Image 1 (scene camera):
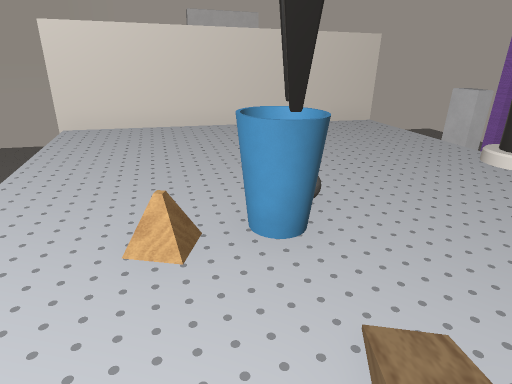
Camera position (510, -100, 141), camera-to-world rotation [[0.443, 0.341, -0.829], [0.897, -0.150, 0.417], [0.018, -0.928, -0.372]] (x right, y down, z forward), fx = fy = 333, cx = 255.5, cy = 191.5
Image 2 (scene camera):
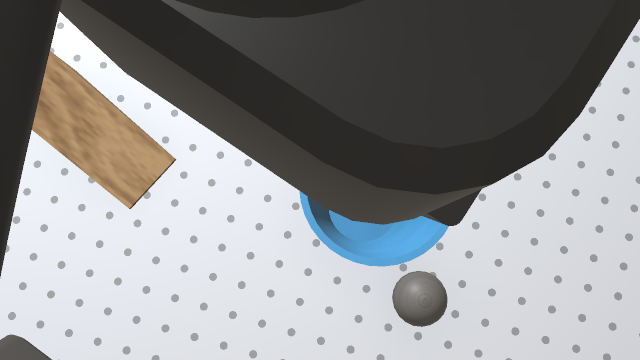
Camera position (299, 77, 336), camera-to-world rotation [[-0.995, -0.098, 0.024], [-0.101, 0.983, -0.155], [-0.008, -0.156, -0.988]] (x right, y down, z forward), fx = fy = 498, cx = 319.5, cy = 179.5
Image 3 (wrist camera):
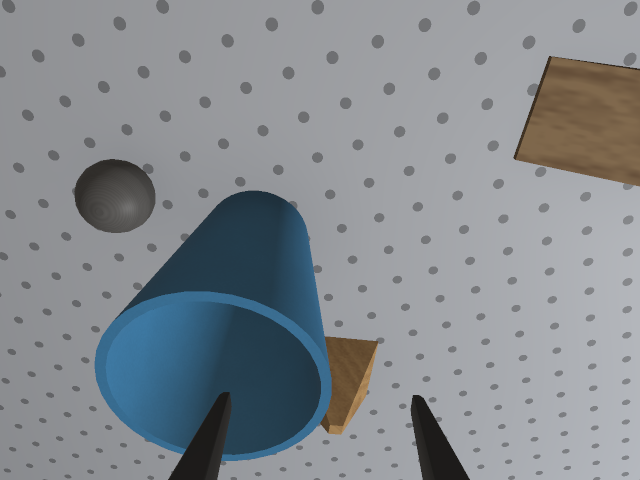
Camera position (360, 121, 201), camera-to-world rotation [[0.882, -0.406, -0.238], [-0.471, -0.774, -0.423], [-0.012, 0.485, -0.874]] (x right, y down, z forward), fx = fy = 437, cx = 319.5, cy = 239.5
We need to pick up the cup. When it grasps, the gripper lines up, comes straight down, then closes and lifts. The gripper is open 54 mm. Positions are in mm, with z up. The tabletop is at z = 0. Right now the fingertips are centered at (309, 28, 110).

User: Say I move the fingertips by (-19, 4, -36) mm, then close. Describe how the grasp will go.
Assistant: It's held firmly, and lifts cleanly.

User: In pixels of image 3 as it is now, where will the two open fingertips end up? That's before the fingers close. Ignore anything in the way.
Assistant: (200, 332) and (343, 334)

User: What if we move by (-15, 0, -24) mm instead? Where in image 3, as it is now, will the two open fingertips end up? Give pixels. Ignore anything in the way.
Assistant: (208, 357) and (360, 360)

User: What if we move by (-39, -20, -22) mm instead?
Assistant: (186, 417) and (326, 419)

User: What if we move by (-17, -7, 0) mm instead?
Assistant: (198, 430) and (370, 432)

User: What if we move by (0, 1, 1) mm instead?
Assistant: (228, 402) and (411, 405)

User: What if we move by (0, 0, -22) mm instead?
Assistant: (243, 348) and (400, 350)

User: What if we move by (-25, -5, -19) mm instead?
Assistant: (191, 386) and (343, 389)

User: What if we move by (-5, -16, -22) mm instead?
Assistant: (256, 382) and (405, 384)

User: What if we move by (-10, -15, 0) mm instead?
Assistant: (230, 438) and (399, 441)
